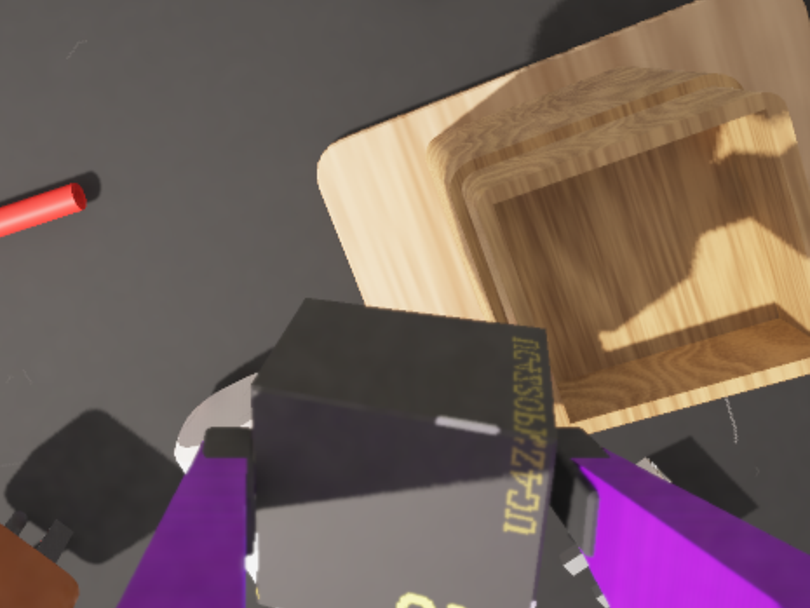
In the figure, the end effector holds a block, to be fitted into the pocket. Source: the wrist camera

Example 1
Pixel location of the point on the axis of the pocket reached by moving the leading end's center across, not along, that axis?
(716, 317)
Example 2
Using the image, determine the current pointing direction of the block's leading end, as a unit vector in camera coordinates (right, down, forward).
[0.33, -0.30, 0.89]
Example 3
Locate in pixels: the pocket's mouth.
(661, 277)
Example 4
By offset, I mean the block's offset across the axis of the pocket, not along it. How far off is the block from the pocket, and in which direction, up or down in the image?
15.9 mm down
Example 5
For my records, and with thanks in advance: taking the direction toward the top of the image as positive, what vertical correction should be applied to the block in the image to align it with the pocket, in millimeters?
+15.9 mm
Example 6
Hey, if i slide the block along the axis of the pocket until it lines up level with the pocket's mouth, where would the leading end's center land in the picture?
(404, 361)
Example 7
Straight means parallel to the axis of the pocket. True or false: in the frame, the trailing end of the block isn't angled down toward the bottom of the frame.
False
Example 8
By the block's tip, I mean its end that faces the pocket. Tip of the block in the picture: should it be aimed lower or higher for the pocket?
lower
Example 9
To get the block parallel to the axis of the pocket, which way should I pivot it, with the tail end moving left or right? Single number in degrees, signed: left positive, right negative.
-12
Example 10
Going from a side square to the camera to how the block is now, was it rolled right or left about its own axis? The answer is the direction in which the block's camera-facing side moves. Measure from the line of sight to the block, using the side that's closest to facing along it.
Left
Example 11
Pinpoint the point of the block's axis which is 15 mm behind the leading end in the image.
(398, 481)
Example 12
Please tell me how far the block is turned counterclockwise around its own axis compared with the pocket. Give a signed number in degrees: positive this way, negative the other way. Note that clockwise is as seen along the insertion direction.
-22
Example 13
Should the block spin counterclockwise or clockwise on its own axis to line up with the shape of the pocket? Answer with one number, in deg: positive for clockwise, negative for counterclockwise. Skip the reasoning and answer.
-22
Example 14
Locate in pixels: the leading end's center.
(413, 411)
